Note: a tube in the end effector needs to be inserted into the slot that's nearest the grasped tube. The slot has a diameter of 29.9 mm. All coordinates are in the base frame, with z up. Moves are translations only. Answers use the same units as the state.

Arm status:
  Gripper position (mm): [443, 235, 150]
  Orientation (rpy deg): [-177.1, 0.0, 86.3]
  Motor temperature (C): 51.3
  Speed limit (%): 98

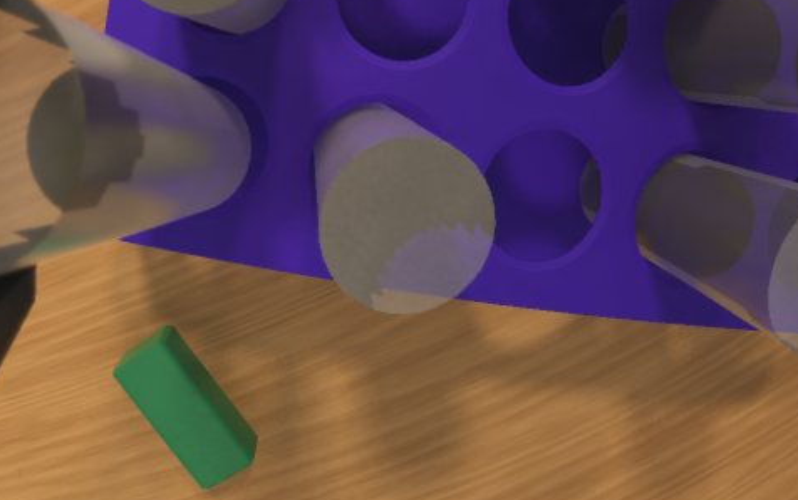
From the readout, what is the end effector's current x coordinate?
443 mm
